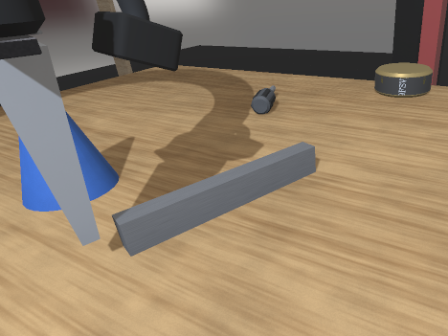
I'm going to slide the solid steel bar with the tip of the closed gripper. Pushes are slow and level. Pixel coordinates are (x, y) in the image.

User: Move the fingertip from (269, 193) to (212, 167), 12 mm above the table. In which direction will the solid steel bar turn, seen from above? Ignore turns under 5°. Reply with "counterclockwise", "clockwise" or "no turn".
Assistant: counterclockwise
